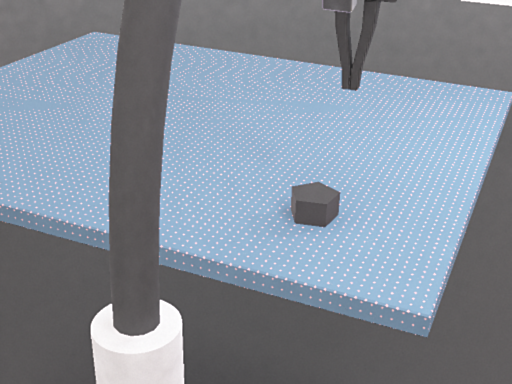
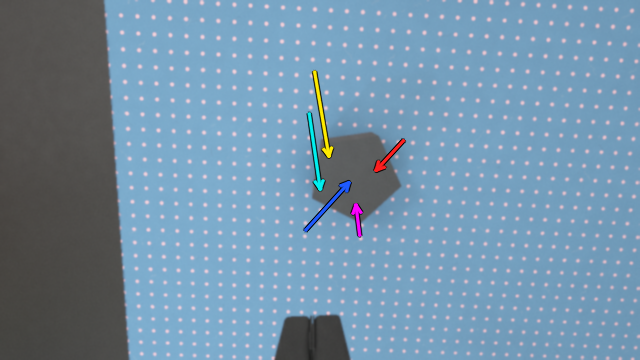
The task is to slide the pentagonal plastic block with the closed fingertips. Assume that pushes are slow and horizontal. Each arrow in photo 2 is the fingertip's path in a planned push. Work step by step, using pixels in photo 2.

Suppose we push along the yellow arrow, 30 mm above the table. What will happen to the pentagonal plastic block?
Center of mass: [352, 173]
Path: [314, 71] to [328, 156]
Looking along the push, its line passes 16 mm right of the center of mass.
Pushing on the right turns it counterclockwise.
Answer: It slides, and turns counterclockwise by about 10° (seen from above).
